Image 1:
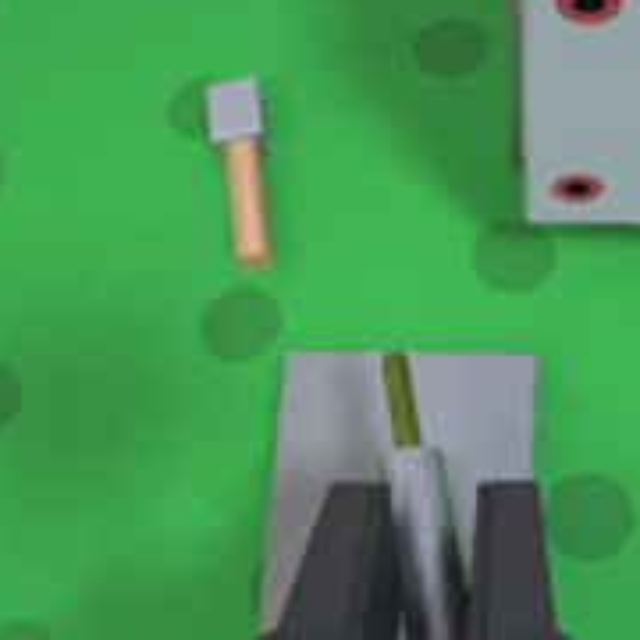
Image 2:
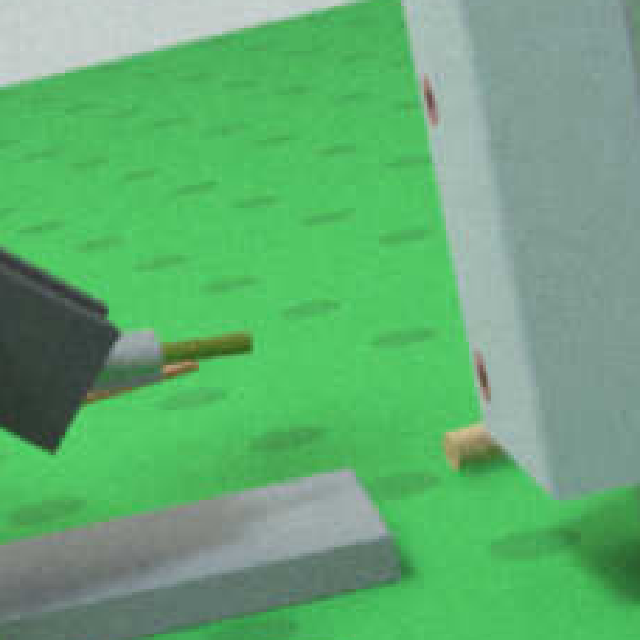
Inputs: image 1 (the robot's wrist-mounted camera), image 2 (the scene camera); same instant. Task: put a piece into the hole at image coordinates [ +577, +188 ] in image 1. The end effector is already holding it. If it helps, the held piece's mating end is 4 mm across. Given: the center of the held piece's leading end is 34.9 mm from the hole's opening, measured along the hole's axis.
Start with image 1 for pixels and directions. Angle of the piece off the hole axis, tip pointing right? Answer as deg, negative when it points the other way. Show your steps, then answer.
Tip at (394, 356)
30 mm back along its center line: (423, 536)
If it were straight, that would be at (386, 547)
The difference has a component of 38.4 px right
At about 7.0 px/mm, that's 38.4 / 7.0 = 5.5 mm
Its tail end leans asin(5.5 / 30) = 11° that way, so its tip points left
=> -11
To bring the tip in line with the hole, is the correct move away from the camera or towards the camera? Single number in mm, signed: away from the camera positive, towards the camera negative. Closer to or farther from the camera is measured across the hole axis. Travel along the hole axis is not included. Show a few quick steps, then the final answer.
Image 1: tip at (394, 356), hole at (577, 188)
Image 2: tip at (250, 341), hole at (482, 377)
Let g be the gap along the axis, d the offset away from image 1's camera, and s the offset to the right in image 1
s ≈ -28.8 mm
In image 1 it looks 24.5 mm out along the axis: 0.85 g + 0.53 d + 0.04 s = 24.5
In image 2 it looks -15.1 mm across the axis (down is positive): 0.96 d + 0.29 s = -15.1
Solving: g = 34.6 mm, d = -7.0 mm
=> +7.0
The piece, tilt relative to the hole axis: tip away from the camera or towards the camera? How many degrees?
Away, 7°
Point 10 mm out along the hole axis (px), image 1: (578, 239)
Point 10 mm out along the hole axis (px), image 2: (426, 389)
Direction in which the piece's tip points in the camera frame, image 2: [0.95, -0.11, 0.29]
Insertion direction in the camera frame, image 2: [0.97, -0.21, 0.10]
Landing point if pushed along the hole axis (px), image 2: (438, 300)
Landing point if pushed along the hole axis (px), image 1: (404, 163)
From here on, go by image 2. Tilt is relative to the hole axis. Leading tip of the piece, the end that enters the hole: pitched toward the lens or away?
Away
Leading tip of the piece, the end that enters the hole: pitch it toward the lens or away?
Toward the lens
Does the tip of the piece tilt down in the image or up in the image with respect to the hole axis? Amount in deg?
Down, 4°
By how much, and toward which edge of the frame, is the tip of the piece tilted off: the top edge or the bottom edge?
4° toward the bottom edge
